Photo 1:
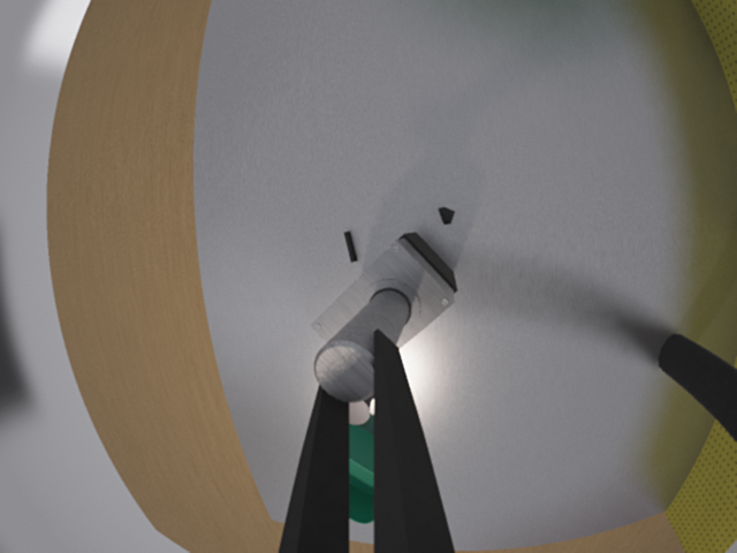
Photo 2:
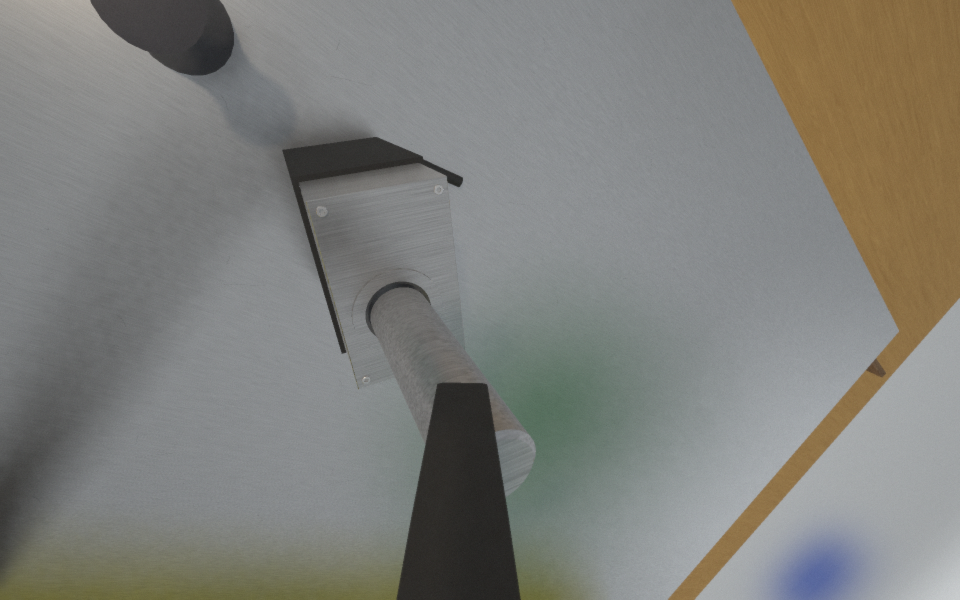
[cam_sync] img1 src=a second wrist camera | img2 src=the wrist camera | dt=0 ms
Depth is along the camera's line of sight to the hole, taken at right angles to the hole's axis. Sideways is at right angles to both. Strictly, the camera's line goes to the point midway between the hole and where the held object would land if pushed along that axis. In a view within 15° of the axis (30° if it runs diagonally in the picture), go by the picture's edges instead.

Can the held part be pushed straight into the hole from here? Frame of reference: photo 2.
Yes. It's lined up and straight, so slide it straight in.
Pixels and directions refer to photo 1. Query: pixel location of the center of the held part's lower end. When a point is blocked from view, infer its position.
[389, 309]
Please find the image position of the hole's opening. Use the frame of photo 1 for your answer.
[389, 309]
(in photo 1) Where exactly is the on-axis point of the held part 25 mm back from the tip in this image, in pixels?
[383, 318]
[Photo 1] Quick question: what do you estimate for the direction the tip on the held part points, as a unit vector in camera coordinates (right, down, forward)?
[0.24, -0.15, 0.96]
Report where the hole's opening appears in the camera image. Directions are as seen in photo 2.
[399, 312]
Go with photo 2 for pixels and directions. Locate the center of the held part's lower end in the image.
[399, 313]
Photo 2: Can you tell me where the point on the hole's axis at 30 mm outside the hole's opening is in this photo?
[415, 339]
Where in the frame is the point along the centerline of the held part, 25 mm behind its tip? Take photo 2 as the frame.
[413, 335]
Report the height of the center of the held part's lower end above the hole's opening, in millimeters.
1
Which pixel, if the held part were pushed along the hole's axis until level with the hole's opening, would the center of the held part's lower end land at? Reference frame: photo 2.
[399, 312]
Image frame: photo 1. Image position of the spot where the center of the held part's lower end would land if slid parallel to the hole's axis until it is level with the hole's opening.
[389, 309]
